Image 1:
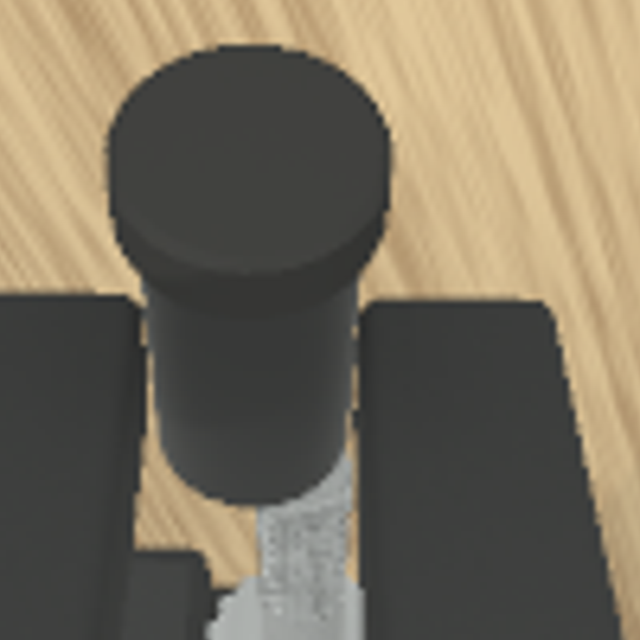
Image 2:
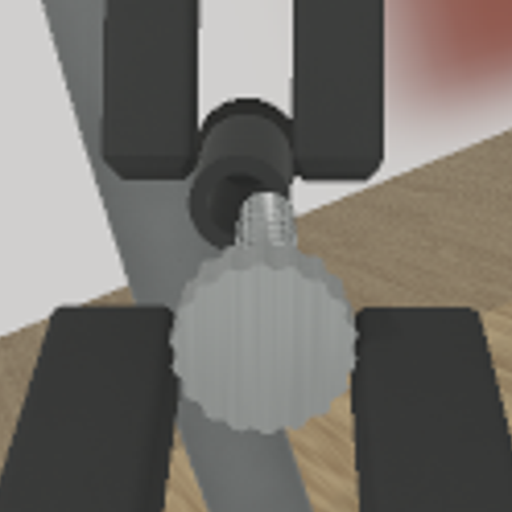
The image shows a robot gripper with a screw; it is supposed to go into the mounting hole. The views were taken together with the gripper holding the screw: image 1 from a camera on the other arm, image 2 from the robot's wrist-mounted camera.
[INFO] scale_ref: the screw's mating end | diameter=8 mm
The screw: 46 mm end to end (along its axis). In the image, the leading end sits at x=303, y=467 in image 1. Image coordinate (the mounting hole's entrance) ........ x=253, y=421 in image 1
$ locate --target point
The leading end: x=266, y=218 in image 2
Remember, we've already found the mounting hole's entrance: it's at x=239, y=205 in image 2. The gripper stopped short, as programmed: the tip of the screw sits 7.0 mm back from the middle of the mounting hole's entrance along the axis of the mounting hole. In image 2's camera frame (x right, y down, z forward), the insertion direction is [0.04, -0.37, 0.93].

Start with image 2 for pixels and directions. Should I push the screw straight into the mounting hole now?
Not yet. Move the screw 4 mm to the left and 1 mm further from the camera. Then slide it straight in.
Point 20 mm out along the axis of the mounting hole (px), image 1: x=255, y=535
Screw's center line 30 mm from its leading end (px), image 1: x=302, y=615
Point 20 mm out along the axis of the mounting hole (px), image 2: x=233, y=248
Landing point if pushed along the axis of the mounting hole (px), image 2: x=267, y=204
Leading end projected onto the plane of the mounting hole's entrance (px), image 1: x=305, y=424
